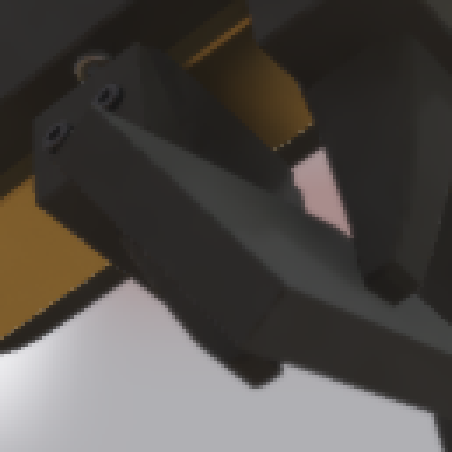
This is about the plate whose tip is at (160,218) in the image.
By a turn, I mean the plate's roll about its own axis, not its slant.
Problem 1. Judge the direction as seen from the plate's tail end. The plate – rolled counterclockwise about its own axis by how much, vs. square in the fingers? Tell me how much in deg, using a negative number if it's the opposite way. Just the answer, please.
-23
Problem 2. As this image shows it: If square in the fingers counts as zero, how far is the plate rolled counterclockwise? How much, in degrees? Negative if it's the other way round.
23
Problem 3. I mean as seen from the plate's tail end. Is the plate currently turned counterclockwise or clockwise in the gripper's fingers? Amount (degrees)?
clockwise, 23°
